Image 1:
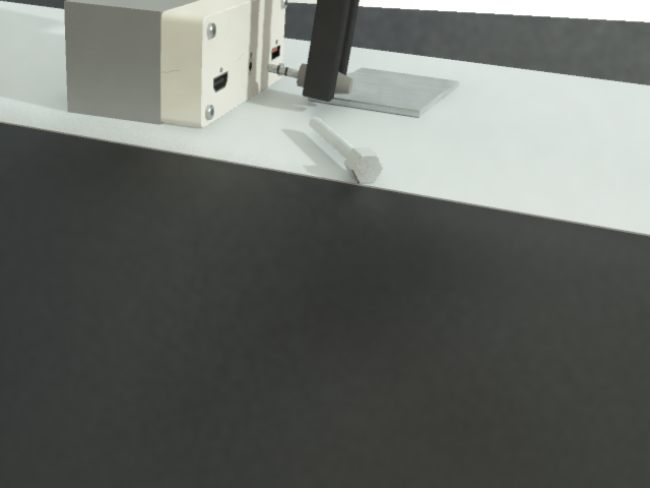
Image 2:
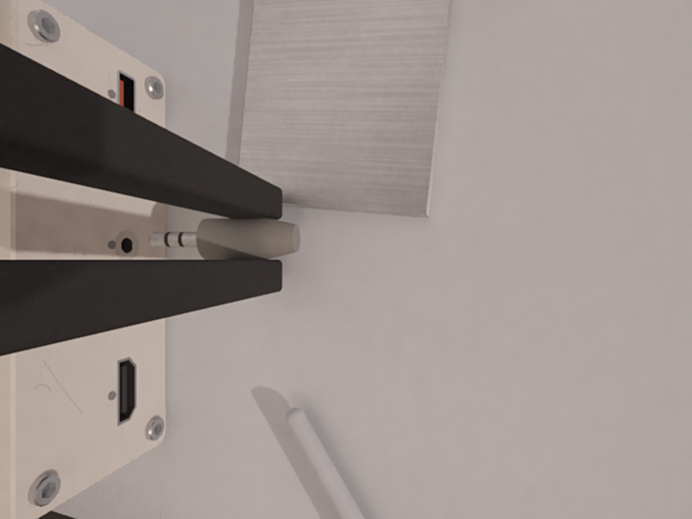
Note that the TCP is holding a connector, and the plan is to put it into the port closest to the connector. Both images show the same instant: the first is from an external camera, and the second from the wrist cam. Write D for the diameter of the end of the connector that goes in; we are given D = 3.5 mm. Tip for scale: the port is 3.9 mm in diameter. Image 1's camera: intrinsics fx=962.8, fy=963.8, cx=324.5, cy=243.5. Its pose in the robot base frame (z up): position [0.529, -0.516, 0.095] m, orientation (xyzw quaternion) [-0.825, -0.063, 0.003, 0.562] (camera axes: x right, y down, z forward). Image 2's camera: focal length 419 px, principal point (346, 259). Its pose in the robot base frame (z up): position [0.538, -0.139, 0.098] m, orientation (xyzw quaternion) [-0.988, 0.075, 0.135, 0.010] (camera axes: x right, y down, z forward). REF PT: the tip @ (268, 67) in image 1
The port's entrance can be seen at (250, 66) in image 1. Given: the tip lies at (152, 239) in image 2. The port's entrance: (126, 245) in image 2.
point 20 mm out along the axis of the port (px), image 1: (296, 71)
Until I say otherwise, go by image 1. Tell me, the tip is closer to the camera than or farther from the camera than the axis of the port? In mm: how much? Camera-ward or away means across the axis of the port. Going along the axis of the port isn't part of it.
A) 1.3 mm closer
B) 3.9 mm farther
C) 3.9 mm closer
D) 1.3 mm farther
D
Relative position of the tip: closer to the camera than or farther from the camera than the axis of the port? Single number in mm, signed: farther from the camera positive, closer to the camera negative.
+1.3
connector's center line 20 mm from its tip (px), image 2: (230, 238)
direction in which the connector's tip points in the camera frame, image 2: [-0.99, 0.00, 0.17]
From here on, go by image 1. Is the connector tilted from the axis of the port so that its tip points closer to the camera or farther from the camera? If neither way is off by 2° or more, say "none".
none
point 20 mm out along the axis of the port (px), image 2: (198, 244)
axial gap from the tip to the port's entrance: 7.4 mm
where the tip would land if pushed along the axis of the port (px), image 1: (251, 65)
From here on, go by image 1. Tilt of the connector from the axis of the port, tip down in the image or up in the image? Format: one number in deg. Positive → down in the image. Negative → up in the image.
-6
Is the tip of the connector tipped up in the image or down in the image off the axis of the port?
up
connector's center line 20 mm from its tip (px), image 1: (314, 77)
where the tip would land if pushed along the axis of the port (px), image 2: (126, 240)
